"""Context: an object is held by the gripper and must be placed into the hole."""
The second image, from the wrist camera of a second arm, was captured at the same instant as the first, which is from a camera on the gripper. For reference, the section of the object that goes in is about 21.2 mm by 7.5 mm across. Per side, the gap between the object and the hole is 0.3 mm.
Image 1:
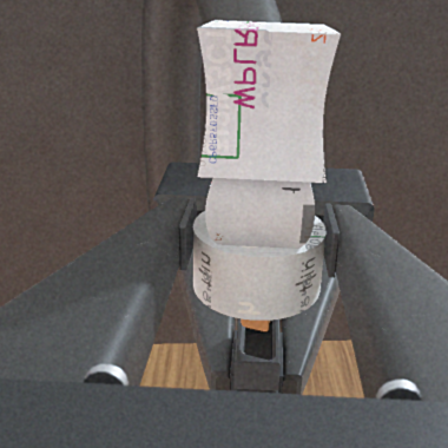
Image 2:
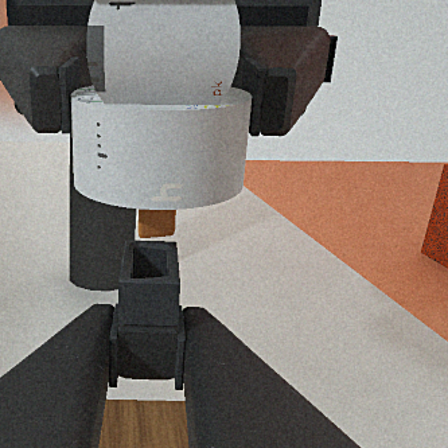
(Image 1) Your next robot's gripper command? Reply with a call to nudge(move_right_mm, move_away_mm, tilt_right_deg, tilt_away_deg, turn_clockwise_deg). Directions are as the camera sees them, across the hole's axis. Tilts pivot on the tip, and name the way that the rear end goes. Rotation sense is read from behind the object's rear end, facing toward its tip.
nudge(1.1, 0.8, 0, -3, 0)
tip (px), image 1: (255,309)
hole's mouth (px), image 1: (258,331)
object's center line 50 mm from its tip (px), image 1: (263,136)
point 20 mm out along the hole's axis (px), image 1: (260,273)
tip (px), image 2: (156,221)
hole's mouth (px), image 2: (150,259)
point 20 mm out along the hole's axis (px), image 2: (153,167)
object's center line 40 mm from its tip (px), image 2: (163,12)
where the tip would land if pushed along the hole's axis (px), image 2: (155,257)
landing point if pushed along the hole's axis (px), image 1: (254,333)
